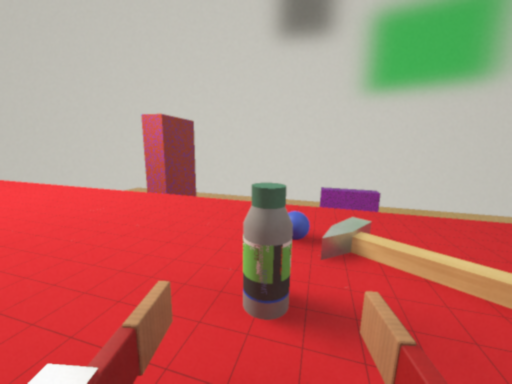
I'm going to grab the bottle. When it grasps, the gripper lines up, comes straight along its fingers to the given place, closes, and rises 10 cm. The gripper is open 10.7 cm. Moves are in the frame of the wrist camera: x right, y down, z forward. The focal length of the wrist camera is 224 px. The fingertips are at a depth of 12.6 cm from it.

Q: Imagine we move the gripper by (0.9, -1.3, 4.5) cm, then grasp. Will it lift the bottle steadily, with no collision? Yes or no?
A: No

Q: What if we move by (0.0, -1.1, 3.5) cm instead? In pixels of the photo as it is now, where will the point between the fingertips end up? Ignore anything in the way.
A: (262, 267)

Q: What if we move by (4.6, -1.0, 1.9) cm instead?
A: (334, 276)
